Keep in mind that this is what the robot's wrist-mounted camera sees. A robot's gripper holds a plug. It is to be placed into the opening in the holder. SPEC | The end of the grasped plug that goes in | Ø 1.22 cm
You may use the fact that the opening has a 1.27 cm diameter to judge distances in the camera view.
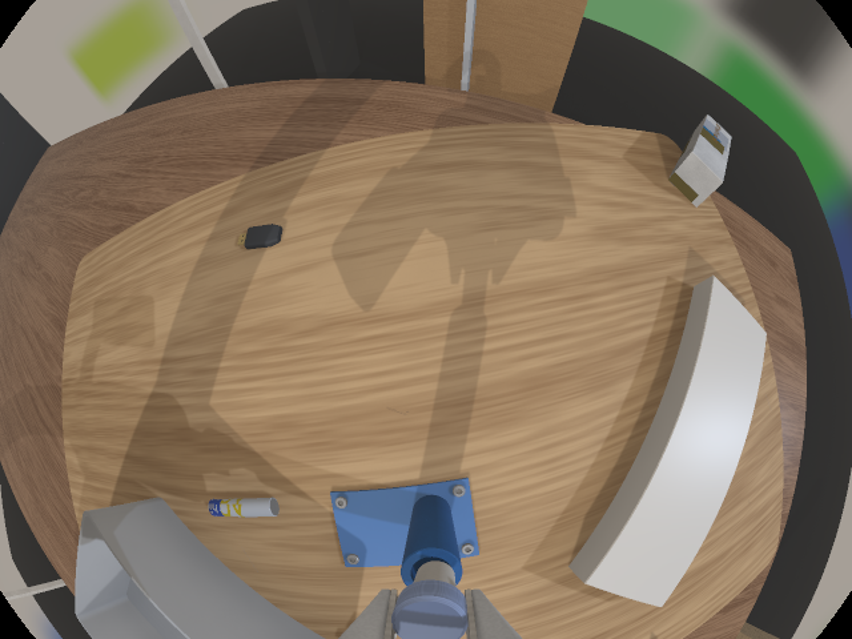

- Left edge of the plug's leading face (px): (416, 575)
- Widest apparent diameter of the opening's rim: 42 px
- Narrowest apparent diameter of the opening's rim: 32 px
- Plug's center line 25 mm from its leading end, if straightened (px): (436, 625)
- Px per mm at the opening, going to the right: 3.3
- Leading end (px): (435, 576)
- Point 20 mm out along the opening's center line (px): (431, 609)
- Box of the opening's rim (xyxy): [410, 556, 452, 589]
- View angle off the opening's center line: 30 degrees
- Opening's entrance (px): (431, 573)
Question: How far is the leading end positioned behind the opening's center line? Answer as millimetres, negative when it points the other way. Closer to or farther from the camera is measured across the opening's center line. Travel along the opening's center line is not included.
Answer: -0.7
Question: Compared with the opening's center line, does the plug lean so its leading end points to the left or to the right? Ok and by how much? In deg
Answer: Right, 4 degrees
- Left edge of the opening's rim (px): (410, 573)
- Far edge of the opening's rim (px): (431, 589)
